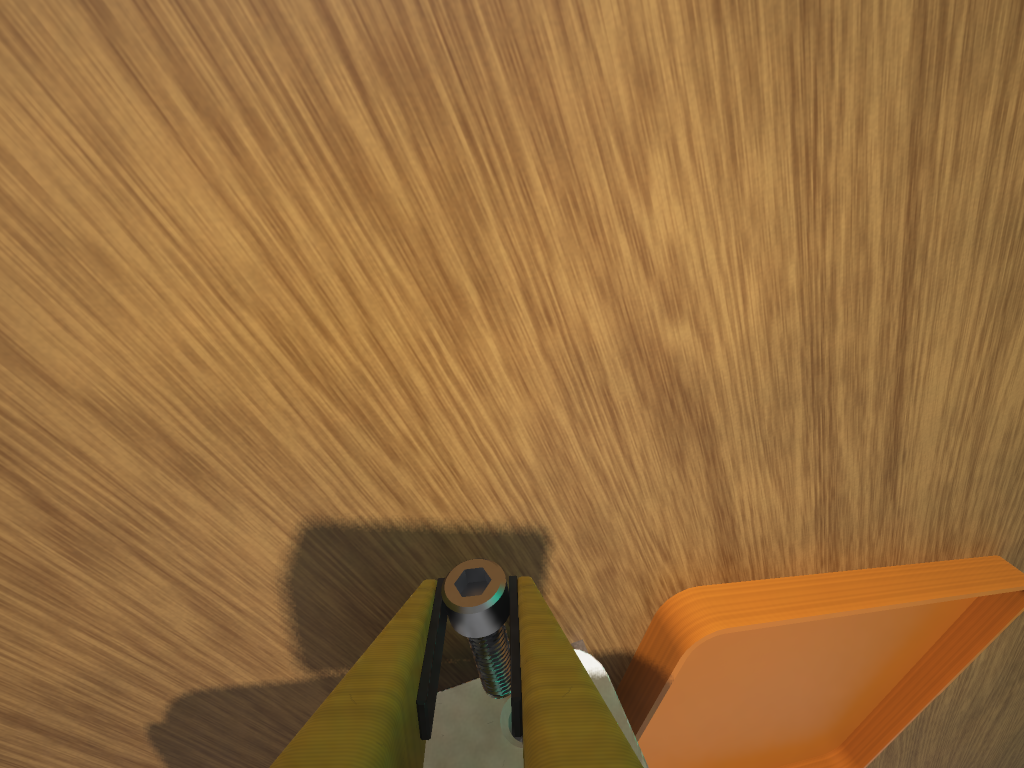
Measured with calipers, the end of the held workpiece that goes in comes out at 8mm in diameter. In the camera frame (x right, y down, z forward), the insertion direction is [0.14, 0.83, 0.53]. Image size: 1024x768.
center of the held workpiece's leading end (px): [500, 681]
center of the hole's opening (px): [525, 718]
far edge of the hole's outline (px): [520, 699]
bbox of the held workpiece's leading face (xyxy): [483, 663, 517, 699]
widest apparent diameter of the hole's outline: 41 px
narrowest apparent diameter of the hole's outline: 36 px
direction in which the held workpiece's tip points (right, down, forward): [0.15, 0.86, 0.48]
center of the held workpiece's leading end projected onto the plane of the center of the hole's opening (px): [508, 710]
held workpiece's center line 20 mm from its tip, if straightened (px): [485, 629]

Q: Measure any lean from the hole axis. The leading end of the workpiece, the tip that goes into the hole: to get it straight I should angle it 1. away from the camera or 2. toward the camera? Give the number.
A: 1

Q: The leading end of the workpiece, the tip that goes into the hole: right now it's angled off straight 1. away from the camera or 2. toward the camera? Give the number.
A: 2

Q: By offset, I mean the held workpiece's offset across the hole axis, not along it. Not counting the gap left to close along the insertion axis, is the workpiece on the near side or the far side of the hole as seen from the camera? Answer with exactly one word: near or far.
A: far

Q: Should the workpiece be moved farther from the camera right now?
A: No

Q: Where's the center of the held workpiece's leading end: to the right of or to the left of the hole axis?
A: left

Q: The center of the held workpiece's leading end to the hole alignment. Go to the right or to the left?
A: right
